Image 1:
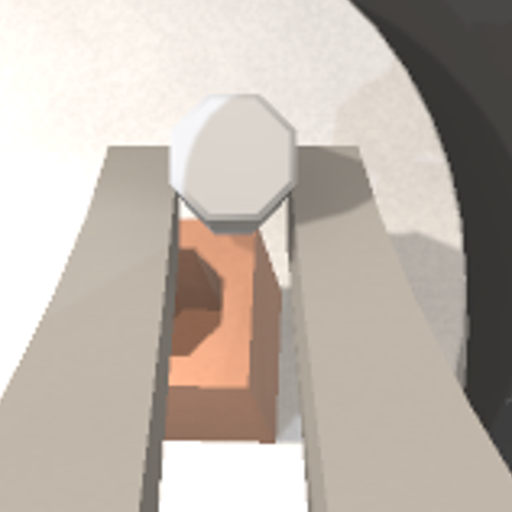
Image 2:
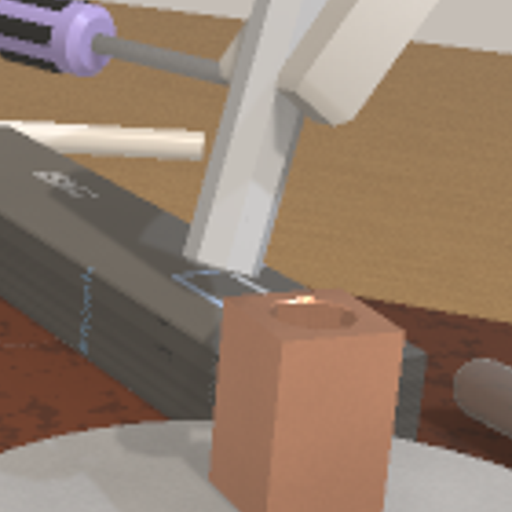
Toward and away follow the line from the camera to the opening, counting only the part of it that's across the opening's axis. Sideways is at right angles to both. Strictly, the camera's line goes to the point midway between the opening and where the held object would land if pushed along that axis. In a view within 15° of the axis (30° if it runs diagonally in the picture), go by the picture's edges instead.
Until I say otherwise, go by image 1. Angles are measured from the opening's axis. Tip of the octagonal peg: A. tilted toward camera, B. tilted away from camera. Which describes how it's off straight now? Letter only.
B
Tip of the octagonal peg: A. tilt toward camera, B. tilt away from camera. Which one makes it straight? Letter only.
A
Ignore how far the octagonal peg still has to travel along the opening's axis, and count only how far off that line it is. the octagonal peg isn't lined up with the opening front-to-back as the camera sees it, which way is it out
back, away from the camera
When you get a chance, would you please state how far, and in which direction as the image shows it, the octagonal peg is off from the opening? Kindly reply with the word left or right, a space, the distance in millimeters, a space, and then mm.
right 10 mm
